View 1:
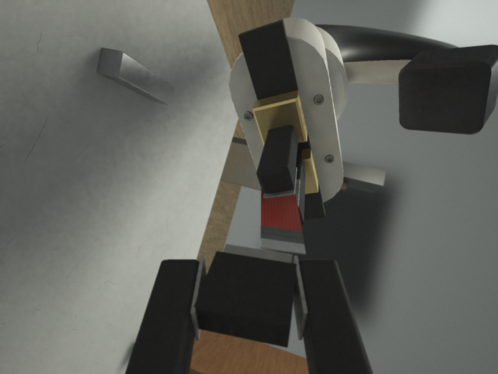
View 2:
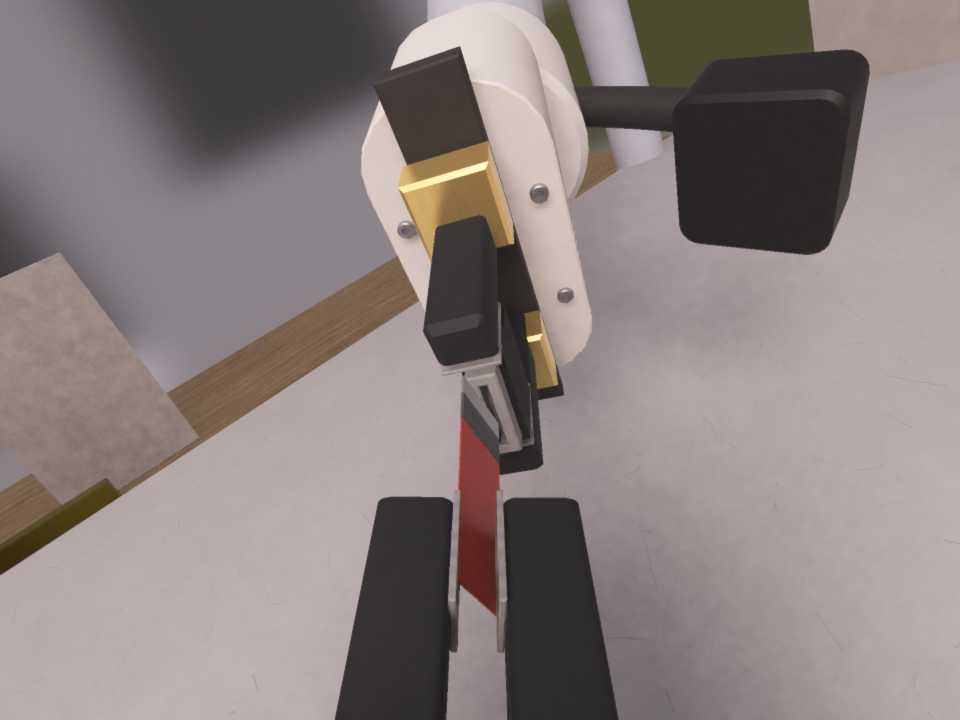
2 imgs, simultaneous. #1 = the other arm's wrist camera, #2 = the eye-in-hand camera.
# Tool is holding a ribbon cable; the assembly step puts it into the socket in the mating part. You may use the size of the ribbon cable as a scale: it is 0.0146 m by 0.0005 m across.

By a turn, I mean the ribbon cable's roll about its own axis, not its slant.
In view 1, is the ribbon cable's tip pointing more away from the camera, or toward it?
Toward

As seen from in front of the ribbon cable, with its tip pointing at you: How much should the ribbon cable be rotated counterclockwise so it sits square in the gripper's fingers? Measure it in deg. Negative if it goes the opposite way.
26.9

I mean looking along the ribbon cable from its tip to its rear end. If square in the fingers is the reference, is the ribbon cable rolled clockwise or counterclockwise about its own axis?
Clockwise
